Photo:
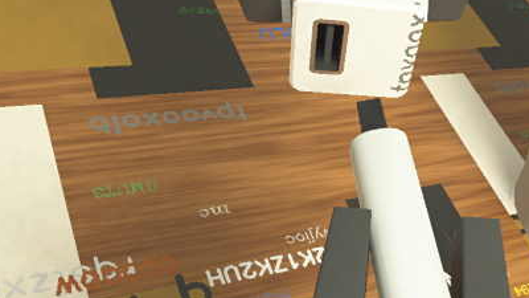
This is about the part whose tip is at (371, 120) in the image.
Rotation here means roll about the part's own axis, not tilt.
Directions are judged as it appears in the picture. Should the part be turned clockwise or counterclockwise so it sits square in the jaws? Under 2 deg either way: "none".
clockwise
